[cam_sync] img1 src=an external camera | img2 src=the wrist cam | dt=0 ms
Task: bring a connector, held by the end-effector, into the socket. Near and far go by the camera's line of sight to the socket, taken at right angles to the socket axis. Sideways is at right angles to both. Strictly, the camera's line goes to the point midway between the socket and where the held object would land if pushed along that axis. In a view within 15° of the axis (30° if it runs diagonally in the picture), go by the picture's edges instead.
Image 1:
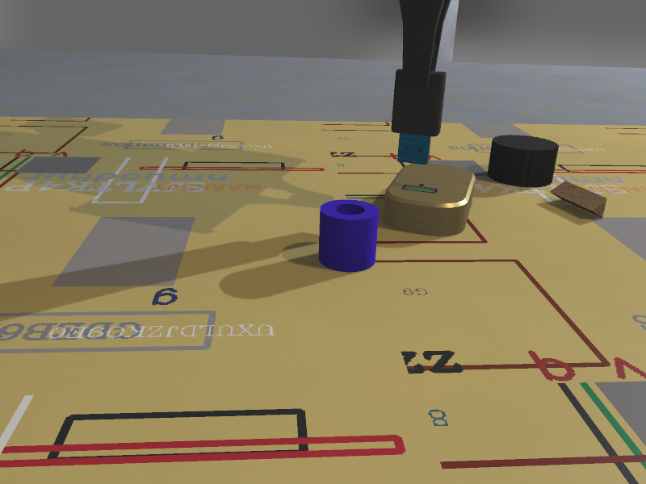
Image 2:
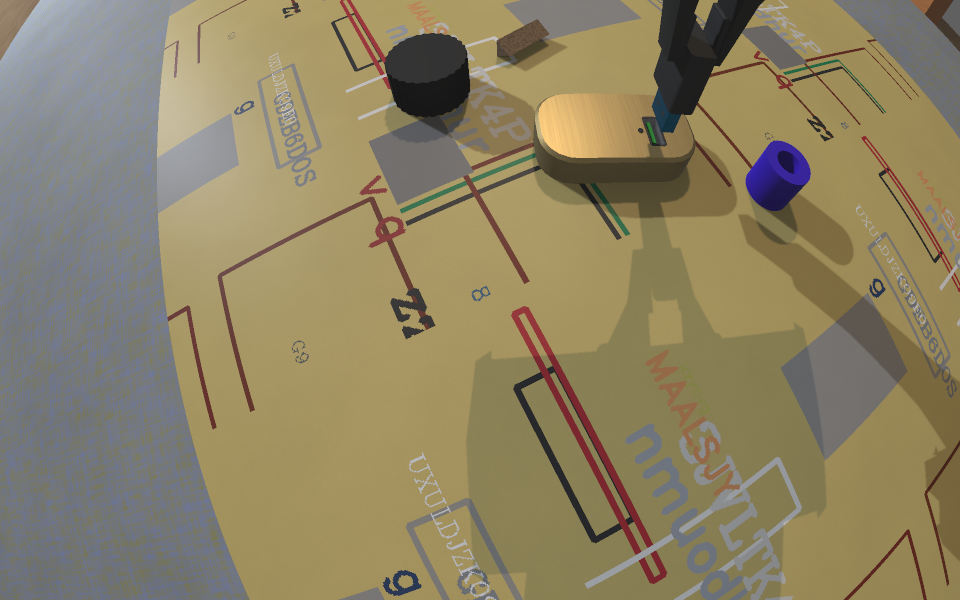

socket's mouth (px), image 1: (419, 189)
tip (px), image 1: (412, 162)
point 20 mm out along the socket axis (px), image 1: (424, 140)
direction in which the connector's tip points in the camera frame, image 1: [-0.03, 0.92, 0.39]
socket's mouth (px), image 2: (654, 131)
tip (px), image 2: (662, 119)
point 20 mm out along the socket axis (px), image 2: (669, 91)
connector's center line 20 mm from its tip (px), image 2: (679, 75)
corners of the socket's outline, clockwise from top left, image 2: (643, 118), (655, 118), (665, 144), (652, 144)
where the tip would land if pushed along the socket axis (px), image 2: (654, 139)
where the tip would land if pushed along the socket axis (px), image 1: (410, 186)
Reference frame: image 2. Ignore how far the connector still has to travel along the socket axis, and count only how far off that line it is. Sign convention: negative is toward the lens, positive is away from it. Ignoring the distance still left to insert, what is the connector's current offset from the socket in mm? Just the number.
-4.0
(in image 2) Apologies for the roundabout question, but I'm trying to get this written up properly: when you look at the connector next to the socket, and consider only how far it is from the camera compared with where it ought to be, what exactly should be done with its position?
Move it farther from the camera
